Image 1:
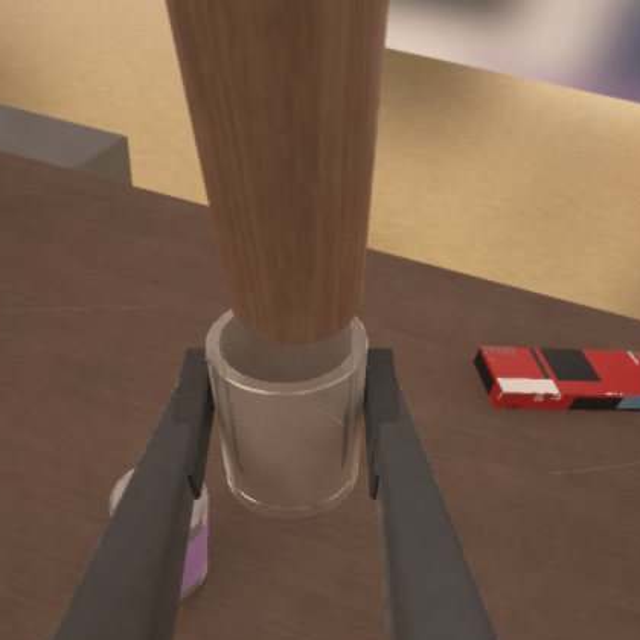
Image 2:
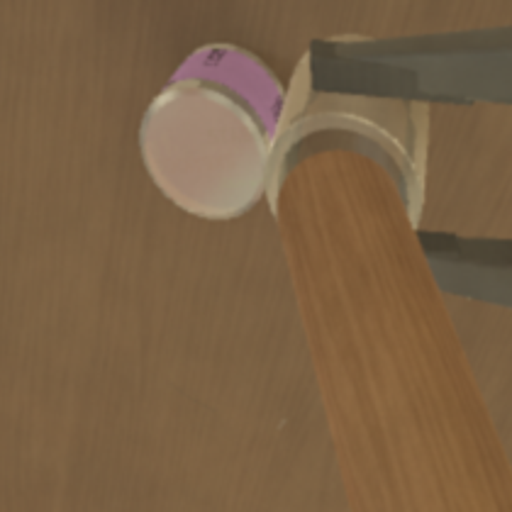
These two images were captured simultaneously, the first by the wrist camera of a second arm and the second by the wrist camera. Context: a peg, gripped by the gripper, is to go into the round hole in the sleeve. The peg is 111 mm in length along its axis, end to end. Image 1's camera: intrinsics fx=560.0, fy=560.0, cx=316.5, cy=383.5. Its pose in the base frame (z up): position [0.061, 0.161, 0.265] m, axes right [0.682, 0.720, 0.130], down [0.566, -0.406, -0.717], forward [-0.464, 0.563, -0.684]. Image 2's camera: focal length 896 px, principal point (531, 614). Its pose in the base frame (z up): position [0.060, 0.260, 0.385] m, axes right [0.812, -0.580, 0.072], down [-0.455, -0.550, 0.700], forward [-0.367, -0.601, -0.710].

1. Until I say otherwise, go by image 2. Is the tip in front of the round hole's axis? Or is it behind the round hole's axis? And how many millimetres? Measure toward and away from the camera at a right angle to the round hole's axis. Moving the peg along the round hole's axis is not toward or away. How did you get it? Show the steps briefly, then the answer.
Image 2: tip at (338, 207), round hole at (344, 195)
Image 1: tip at (296, 298), round hole at (286, 337)
Let g be the gap along the axis, d the offset away from image 2's camera, and s the offset to the right in image 2
s ≈ -0.6 mm
In image 2 it looks 2.4 mm out along the axis: 0.47 g + 0.88 d = 2.4
In image 1 it looks 6.9 mm out along the axis: 0.79 g + 0.16 d - 0.59 s = 6.9
Solving: g = 8.7 mm, d = -1.9 mm
Answer: in front, 1.9 mm
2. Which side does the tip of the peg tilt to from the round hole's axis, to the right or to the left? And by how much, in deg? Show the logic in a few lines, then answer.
Tip at (338, 207)
50 mm back along its center line: (393, 373)
If it were straight, that would be at (306, 370)
The difference has a component of 85.7 px to the right
At about 6.55 px/mm, that's 85.7 / 6.55 = 13.1 mm
Its back end leans asin(13.1 / 50) = 15° that way, so its tip points to the left
Answer: left, 15 degrees
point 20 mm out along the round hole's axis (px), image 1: (282, 241)
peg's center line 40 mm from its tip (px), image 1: (283, 77)
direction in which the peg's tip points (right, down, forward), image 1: [0.01, 0.53, 0.85]
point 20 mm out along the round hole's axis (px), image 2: (333, 249)
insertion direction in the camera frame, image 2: [-0.03, -0.79, 0.62]
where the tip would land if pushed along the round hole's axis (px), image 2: (342, 185)
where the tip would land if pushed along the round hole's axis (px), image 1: (297, 337)
